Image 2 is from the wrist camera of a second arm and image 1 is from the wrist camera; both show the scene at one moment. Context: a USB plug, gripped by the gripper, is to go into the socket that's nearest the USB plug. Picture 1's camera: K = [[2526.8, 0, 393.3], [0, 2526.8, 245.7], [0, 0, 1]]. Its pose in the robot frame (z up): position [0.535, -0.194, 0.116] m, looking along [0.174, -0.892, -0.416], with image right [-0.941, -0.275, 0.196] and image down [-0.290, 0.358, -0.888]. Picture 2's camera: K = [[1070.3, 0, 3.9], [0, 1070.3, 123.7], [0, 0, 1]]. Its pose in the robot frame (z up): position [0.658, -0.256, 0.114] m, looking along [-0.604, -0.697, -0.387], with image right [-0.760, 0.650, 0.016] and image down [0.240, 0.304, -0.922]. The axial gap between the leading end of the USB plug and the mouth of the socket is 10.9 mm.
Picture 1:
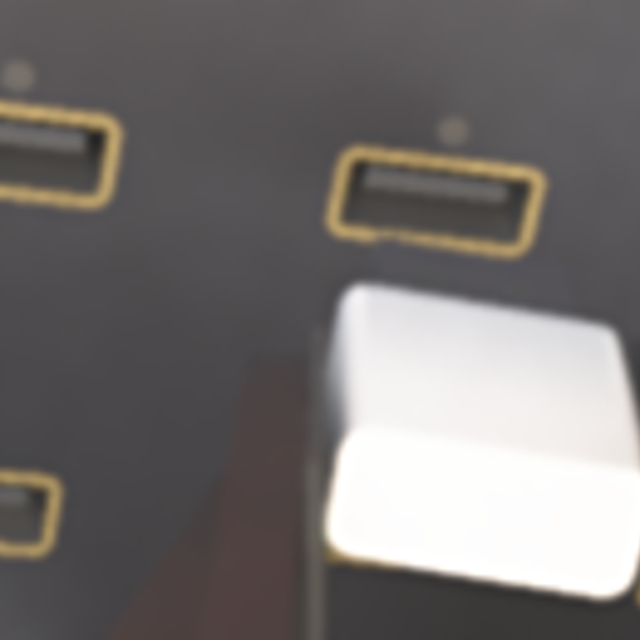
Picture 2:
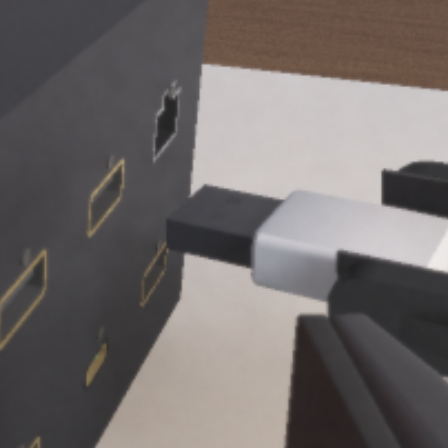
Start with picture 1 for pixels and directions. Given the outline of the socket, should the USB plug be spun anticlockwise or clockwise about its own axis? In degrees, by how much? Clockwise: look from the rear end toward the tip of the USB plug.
0 degrees
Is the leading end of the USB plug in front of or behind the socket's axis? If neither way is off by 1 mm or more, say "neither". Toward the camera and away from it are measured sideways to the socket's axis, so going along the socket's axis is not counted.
neither
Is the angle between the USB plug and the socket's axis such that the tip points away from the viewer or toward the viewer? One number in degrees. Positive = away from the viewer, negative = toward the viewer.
8
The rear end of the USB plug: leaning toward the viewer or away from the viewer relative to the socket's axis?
Toward
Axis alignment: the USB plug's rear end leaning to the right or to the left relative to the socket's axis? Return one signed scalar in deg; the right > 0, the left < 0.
-5
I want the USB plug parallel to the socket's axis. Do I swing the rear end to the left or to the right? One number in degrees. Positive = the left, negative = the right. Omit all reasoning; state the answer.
-5
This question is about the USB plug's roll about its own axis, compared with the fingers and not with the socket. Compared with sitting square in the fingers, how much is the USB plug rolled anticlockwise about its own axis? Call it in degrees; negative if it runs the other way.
-11
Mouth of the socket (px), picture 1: (436, 202)
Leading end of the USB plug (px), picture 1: (463, 281)
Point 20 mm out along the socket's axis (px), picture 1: (491, 348)
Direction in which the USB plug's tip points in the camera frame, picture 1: [-0.02, -0.36, 0.93]
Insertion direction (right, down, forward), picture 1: [-0.15, -0.45, 0.88]
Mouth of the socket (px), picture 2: (106, 196)
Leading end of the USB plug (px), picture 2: (185, 215)
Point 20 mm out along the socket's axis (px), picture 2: (254, 228)
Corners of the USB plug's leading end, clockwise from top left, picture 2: (165, 217), (203, 183), (203, 213), (165, 249)
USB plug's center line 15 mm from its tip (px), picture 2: (297, 239)
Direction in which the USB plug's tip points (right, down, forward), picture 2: [-0.84, -0.16, 0.53]
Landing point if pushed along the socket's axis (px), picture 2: (106, 198)
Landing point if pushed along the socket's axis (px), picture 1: (434, 206)
